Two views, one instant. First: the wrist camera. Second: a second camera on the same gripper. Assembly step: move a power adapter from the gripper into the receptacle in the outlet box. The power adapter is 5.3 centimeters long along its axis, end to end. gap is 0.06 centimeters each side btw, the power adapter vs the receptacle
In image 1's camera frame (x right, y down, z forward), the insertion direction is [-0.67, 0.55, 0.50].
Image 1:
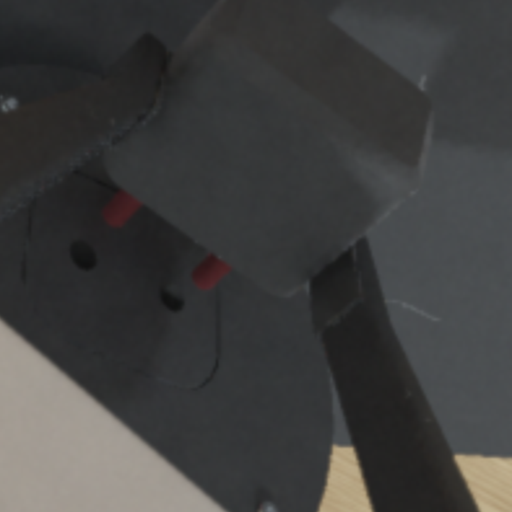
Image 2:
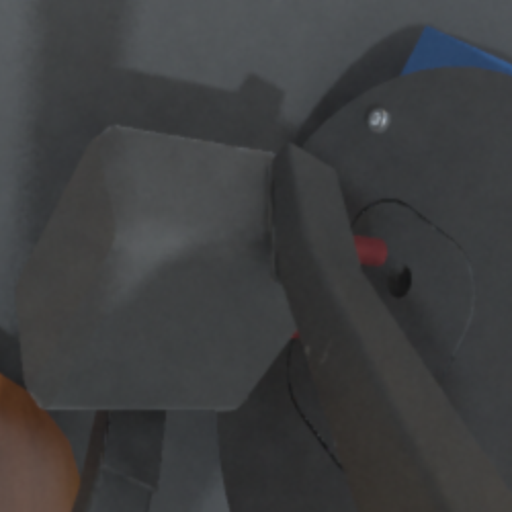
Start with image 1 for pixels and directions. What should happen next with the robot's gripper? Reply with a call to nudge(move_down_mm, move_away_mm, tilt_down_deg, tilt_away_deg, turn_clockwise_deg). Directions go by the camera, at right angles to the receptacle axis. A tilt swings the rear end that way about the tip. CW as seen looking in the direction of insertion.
nudge(1.1, -6.6, 7, 6, -20)
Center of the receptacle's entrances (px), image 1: x=128, y=276
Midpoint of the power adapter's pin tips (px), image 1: x=156, y=248
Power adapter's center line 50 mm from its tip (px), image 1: x=327, y=78
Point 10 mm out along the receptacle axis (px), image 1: x=166, y=250
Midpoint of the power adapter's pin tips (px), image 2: x=351, y=290
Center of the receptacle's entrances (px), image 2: x=373, y=330
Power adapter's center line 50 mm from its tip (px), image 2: x=77, y=266
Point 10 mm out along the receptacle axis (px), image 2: x=329, y=319
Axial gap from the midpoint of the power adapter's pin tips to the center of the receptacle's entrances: 2.9 mm
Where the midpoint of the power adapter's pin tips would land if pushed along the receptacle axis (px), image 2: x=363, y=293
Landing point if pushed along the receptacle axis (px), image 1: x=146, y=256
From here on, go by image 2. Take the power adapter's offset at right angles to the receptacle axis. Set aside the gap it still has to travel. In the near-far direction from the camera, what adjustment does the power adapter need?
Move it nearer the camera.
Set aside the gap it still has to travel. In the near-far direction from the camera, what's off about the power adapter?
It's too far from the camera.
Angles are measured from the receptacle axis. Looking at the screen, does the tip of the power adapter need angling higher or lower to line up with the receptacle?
Lower
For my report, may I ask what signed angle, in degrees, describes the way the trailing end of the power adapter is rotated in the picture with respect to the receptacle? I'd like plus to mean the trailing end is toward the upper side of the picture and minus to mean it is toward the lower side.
-8°
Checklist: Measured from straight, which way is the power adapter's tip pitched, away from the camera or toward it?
The tip is pitched 4° toward the camera.
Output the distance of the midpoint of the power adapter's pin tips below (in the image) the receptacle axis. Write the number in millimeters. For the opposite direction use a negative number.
-5.4
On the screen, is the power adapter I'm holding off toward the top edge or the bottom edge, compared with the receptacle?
top
